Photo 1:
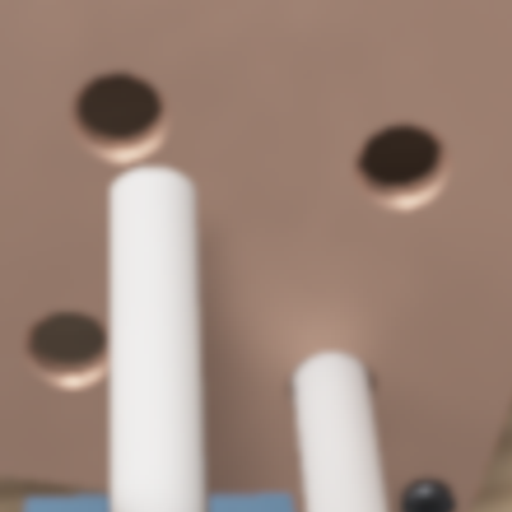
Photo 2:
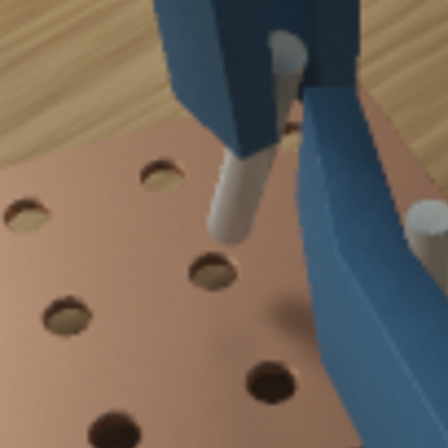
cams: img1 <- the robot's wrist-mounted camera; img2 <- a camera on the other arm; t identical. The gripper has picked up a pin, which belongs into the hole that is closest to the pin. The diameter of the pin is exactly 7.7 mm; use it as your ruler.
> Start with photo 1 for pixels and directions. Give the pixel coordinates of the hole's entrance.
(119, 116)

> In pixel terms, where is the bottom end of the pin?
(153, 195)

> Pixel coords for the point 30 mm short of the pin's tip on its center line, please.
(158, 481)

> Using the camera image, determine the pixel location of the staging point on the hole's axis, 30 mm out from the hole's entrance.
(121, 303)

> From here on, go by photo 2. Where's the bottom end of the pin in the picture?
(229, 226)

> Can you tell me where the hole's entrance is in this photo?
(214, 271)

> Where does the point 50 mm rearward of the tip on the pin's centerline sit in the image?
(276, 66)

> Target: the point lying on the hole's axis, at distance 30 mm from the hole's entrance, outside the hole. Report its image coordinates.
(204, 150)

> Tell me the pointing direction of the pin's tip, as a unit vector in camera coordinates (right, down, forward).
[-0.12, 0.55, 0.83]

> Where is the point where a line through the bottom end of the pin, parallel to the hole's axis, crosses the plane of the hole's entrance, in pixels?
(232, 269)

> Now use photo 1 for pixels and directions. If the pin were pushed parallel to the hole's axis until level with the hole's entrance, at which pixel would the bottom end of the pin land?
(151, 130)

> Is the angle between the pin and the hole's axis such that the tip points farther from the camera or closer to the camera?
Closer

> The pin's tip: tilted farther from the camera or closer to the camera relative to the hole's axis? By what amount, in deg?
Closer, 19.3°

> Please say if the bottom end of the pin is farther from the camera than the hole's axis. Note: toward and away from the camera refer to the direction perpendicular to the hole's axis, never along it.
Yes

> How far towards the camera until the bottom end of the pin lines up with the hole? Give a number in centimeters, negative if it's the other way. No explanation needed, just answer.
0.1
